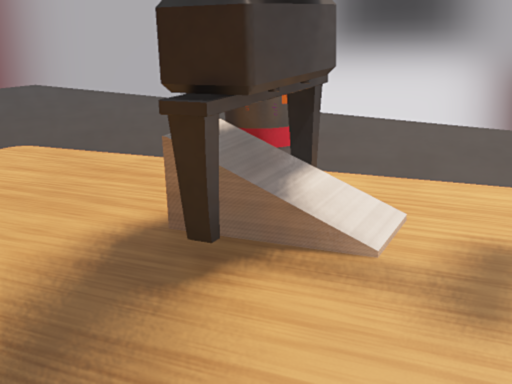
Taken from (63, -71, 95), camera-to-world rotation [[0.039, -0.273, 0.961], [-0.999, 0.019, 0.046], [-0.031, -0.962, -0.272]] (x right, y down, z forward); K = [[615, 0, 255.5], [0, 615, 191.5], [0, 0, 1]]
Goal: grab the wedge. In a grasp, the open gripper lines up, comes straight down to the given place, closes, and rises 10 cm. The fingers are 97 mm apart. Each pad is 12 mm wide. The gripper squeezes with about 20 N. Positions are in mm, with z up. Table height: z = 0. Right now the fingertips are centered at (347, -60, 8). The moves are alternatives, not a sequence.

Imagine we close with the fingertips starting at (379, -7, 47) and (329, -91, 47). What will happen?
The fingers miss it, and close on air.

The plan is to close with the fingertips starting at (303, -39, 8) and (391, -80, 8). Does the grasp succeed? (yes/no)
yes

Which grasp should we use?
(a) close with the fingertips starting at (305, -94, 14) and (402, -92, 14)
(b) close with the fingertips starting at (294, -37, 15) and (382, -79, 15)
(b)
